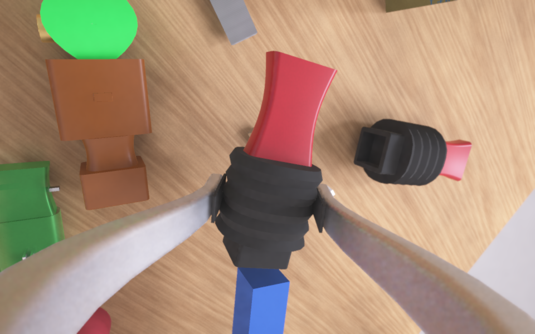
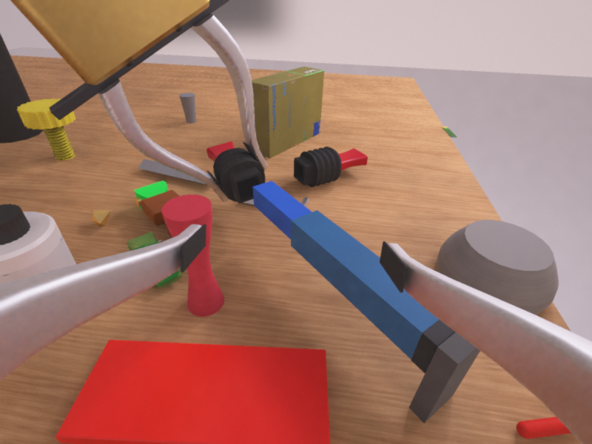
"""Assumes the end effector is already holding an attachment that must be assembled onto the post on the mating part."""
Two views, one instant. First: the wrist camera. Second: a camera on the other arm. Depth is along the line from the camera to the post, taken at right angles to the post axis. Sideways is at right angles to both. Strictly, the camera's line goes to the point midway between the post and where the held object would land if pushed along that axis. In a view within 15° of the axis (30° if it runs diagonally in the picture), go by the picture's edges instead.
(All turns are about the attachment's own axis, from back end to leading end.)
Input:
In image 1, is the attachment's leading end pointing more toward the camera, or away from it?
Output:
Away
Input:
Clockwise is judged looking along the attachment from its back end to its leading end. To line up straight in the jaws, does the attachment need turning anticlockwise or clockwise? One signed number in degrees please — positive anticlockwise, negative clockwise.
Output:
-20
